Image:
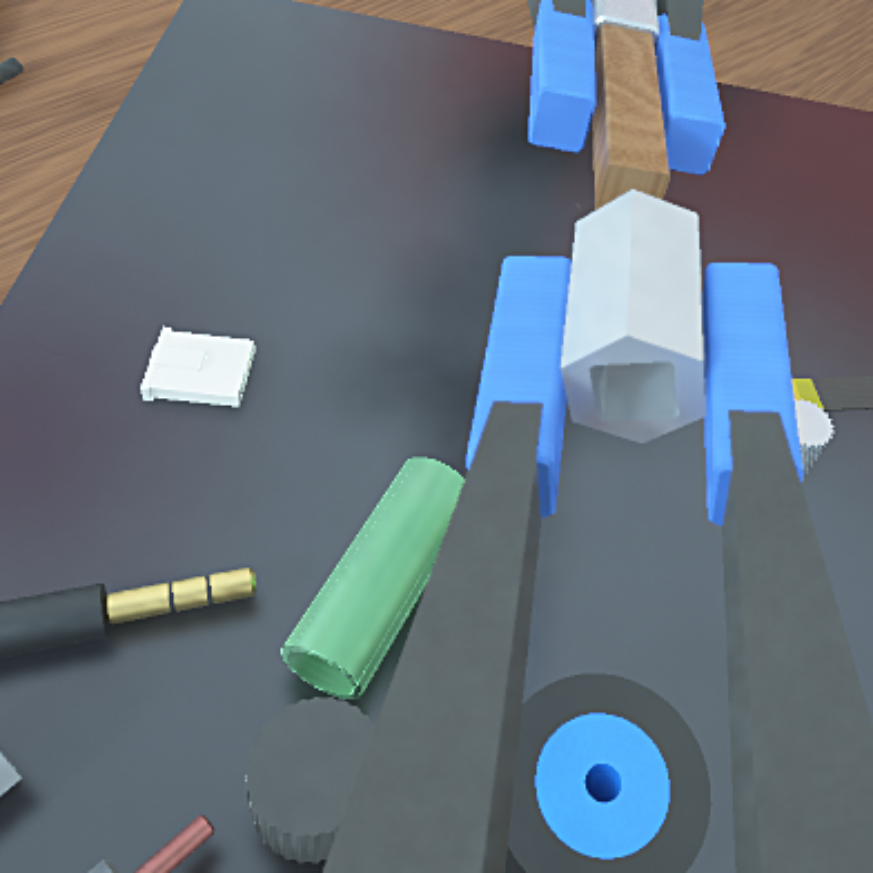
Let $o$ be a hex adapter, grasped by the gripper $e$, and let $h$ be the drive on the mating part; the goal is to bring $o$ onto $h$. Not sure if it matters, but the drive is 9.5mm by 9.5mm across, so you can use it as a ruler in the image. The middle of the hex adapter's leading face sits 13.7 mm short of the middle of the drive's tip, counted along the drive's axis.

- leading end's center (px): (639, 244)
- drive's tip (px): (632, 194)
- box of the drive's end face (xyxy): [594, 163, 671, 224]
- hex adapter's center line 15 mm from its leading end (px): (637, 317)
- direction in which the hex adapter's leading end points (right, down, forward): [0.06, -0.70, 0.71]
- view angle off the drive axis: 37°
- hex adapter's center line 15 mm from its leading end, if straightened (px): (645, 318)
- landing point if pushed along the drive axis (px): (635, 185)
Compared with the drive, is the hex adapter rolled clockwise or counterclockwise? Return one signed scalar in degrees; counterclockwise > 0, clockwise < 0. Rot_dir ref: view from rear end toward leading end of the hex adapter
20
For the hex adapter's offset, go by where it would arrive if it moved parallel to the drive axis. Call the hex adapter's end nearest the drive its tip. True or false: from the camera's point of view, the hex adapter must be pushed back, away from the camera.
True
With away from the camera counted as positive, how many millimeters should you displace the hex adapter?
1.7 mm
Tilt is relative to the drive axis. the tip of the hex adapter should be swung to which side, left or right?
left
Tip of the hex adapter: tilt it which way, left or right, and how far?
4° to the left
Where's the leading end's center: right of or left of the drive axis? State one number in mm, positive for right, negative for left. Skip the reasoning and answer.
0.6
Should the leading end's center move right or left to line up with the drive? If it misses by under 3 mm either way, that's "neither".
neither
